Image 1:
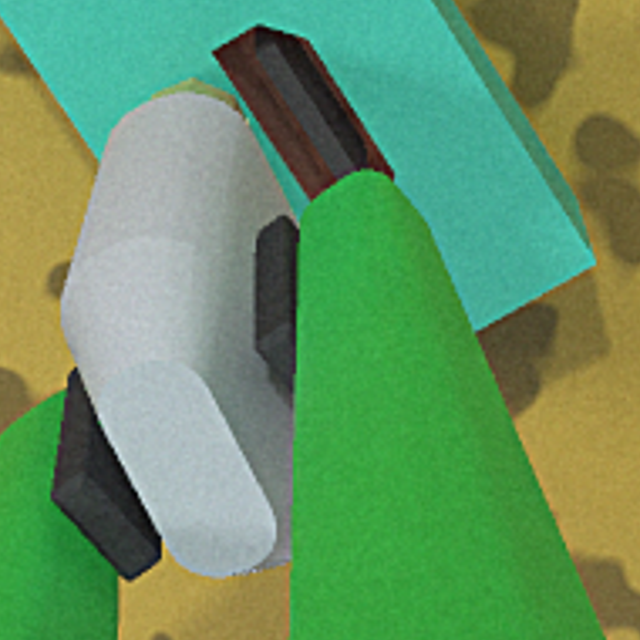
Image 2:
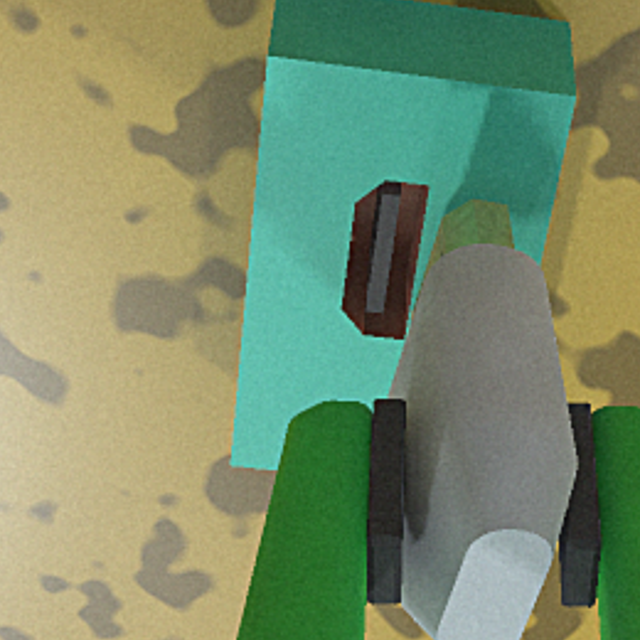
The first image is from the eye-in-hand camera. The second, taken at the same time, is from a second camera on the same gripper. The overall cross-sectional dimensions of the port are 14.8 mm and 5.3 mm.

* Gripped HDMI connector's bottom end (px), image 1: (236, 178)
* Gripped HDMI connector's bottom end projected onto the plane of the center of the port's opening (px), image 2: (454, 268)
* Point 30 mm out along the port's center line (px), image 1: (328, 345)
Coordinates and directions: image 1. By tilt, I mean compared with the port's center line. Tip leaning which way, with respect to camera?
Toward the camera.
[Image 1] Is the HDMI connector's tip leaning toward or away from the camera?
It's leaning toward the camera.
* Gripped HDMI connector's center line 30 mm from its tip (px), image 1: (195, 426)
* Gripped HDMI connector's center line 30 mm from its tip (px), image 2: (488, 549)
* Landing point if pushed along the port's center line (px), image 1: (236, 176)
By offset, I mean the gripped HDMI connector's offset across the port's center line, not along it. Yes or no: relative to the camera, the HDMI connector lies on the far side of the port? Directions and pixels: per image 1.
Yes
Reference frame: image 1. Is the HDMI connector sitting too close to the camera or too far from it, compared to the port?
Too far
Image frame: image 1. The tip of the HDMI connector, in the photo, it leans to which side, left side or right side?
right
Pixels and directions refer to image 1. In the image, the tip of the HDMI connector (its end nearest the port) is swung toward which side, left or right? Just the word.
right
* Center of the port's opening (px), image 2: (382, 261)
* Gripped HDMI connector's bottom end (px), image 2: (454, 271)
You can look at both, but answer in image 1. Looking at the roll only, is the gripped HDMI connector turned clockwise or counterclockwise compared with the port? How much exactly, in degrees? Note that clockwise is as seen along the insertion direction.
Clockwise, 7°
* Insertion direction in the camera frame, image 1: [-0.02, -0.28, 0.96]
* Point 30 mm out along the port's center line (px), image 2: (369, 536)
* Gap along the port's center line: 0.4 mm
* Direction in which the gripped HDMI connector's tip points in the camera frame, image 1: [0.04, -0.32, 0.95]
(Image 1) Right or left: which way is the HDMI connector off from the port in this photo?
It's off to the left.
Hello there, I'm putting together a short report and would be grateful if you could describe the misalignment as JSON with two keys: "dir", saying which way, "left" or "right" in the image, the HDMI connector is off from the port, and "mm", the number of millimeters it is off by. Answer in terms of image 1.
{"dir": "left", "mm": 4.7}
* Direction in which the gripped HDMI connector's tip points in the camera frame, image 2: [-0.10, -0.67, 0.74]
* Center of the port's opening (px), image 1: (314, 129)
